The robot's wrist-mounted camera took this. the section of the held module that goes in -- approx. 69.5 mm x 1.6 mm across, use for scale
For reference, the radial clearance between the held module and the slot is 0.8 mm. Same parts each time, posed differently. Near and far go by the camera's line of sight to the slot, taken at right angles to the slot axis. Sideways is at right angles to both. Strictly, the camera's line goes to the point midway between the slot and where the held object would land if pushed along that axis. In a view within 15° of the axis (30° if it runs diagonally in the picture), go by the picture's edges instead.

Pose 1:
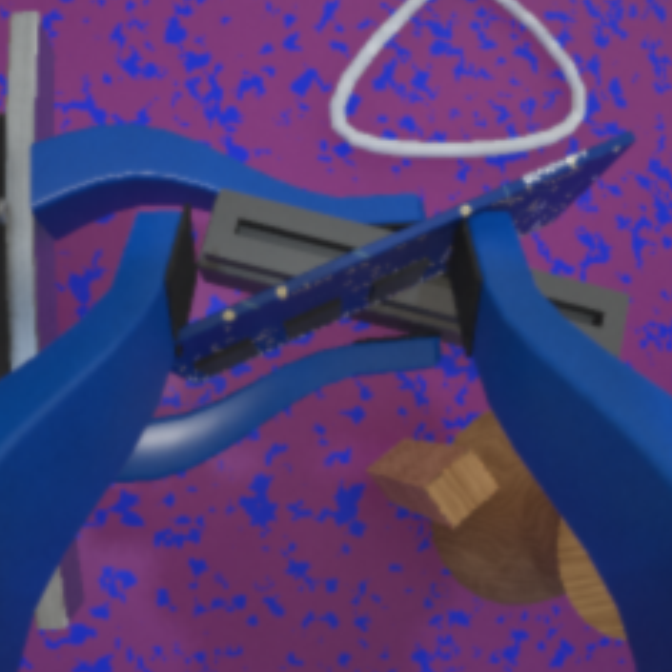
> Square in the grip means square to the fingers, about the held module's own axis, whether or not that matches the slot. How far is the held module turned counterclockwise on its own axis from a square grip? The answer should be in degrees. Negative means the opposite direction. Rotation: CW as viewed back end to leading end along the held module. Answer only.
+24.4

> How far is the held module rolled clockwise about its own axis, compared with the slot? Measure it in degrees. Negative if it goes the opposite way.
-38.3

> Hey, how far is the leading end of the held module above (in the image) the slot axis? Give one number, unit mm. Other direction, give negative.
-5

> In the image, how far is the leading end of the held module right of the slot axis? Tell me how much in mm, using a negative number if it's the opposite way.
-9

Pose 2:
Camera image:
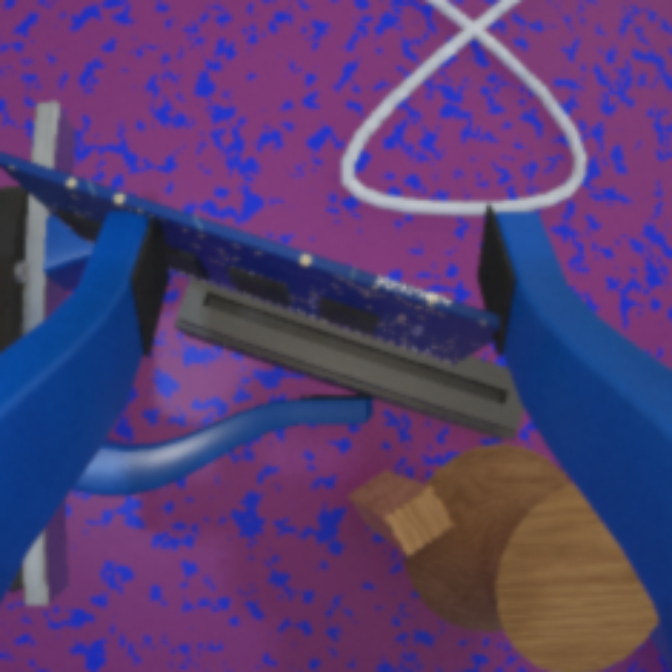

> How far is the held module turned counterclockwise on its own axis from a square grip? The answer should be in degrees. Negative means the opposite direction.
-18.5

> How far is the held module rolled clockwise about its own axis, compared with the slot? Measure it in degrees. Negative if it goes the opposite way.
-0.1

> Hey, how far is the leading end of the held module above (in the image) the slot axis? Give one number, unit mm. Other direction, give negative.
+4

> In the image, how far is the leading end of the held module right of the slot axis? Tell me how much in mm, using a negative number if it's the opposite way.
-17

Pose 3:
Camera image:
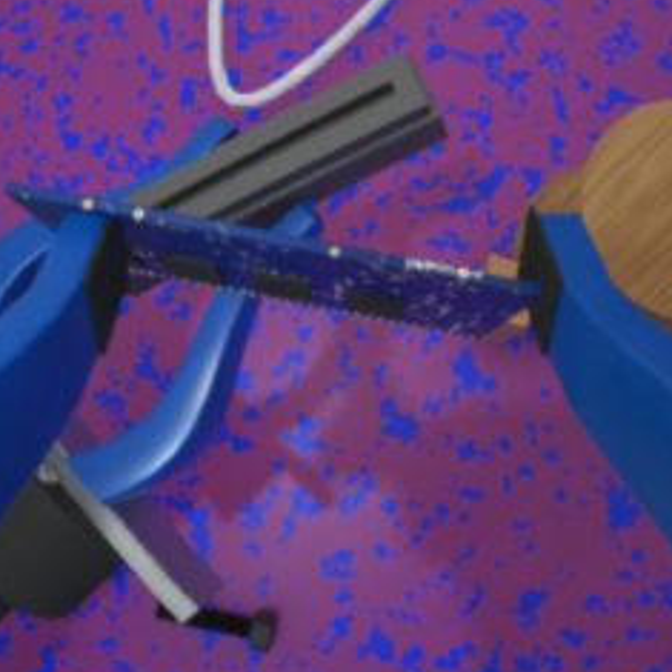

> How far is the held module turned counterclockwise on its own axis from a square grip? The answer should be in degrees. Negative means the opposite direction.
-11.2

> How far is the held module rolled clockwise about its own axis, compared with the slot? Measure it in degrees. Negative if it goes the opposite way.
+35.1

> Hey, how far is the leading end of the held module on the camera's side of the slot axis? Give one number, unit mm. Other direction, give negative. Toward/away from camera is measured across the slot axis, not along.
+26

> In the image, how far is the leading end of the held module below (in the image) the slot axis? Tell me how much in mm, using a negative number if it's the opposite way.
+18

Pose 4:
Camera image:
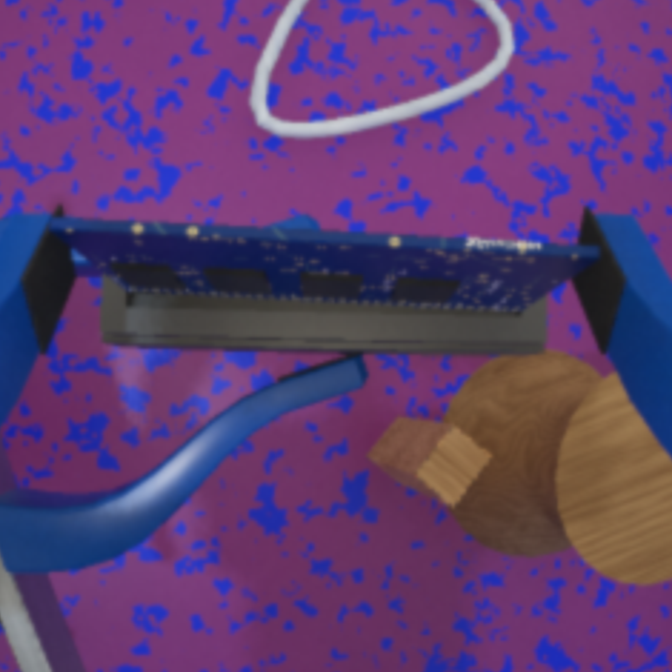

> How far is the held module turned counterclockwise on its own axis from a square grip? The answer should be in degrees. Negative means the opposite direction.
-3.1

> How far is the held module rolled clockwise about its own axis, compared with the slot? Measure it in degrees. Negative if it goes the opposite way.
+1.7

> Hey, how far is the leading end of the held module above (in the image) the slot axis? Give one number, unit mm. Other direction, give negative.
+1

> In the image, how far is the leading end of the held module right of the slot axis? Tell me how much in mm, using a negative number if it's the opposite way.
0

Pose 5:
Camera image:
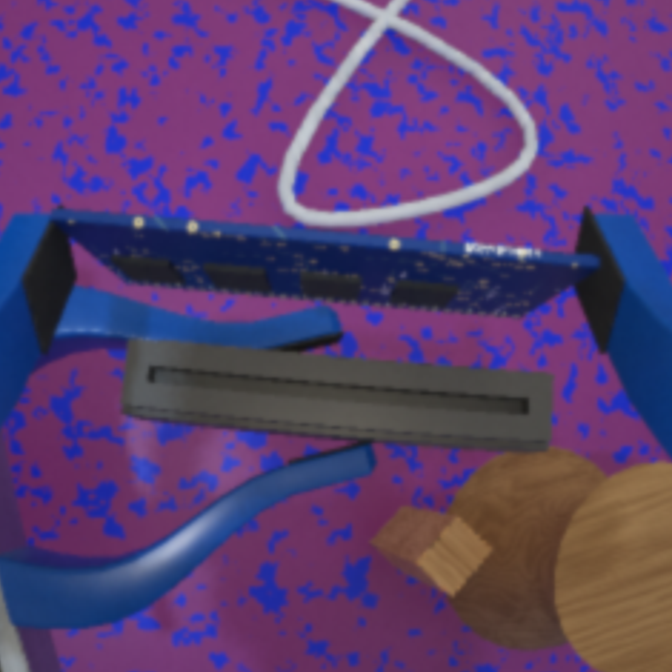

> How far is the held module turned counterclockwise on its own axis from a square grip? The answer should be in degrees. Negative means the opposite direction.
-5.1

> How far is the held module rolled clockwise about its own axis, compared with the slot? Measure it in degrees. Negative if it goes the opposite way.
-0.2

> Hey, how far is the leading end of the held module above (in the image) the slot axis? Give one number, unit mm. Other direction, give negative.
+15

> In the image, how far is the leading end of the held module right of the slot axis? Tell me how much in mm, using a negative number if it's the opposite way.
-3

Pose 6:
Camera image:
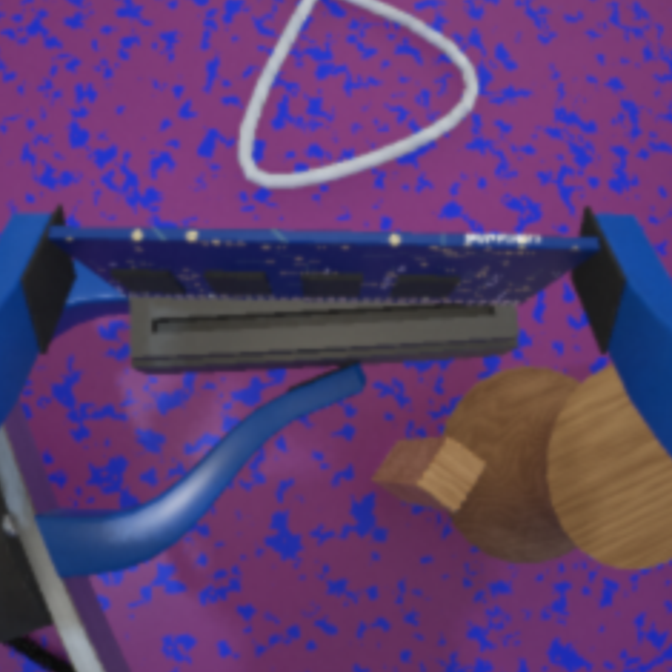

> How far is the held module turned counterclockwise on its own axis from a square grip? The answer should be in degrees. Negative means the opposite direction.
-1.2

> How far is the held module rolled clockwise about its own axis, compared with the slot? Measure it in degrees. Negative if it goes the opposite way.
+4.2

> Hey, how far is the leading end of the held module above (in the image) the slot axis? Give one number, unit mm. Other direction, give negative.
0

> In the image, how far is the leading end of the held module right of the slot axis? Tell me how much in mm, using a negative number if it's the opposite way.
0

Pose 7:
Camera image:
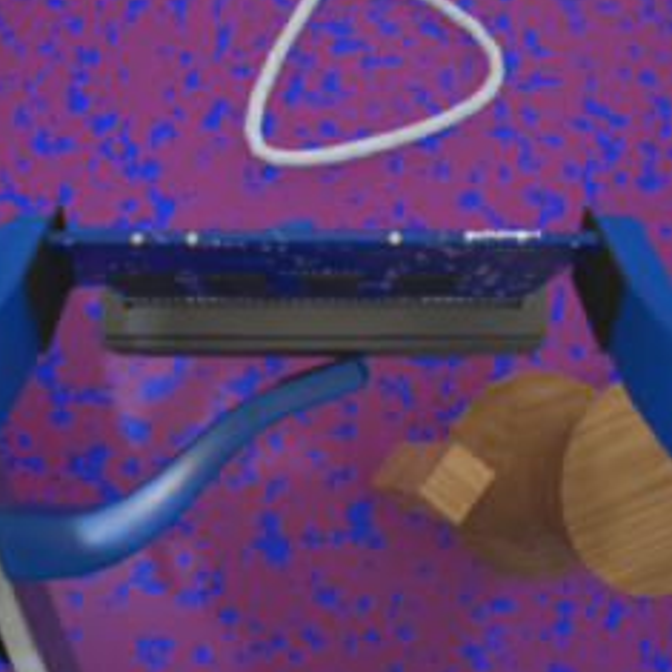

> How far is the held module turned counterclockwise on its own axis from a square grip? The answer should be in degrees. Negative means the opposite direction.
0.0

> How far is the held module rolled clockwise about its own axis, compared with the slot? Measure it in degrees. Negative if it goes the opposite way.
0.0

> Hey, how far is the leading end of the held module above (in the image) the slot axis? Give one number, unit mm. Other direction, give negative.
0

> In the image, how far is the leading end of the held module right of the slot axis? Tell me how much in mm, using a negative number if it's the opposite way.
0
